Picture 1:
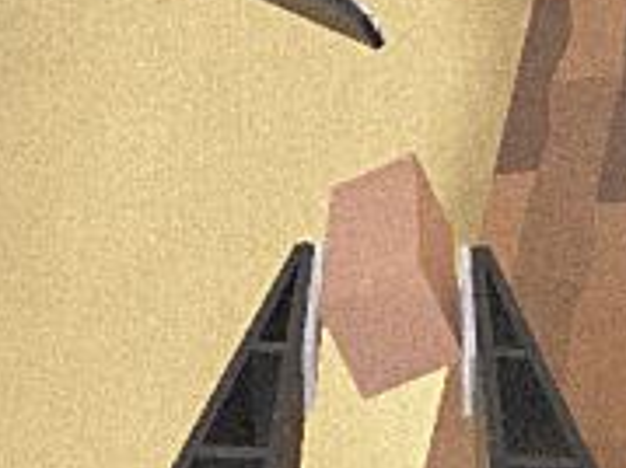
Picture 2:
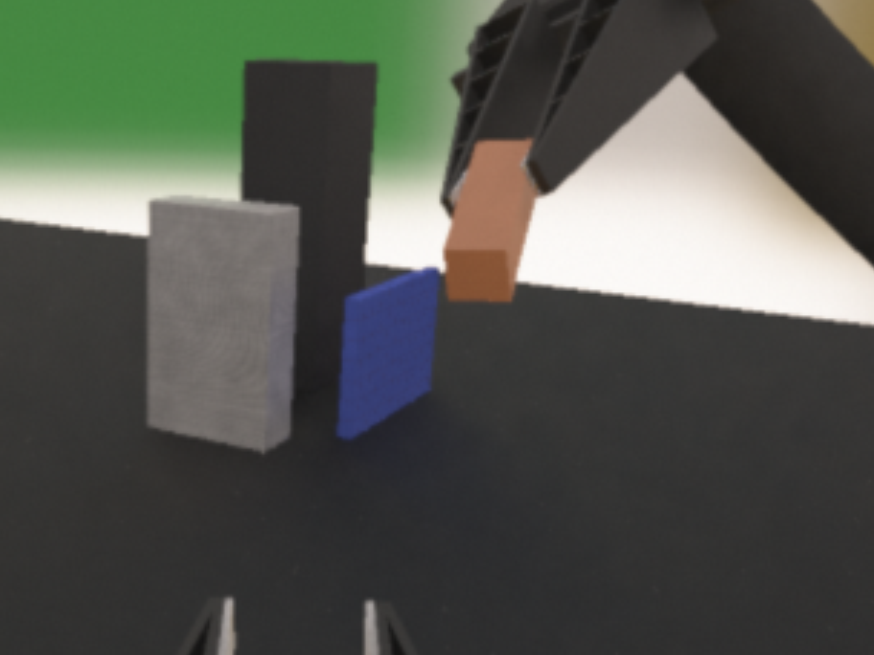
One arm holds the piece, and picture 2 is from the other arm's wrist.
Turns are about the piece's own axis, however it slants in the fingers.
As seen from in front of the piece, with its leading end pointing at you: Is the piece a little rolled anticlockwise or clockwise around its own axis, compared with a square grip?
Clockwise

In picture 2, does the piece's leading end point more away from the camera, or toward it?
Toward

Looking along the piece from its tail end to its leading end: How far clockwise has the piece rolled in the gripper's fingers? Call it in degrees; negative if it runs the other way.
-25.5

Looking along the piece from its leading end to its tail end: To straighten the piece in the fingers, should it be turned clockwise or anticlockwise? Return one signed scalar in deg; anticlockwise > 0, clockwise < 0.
25.5
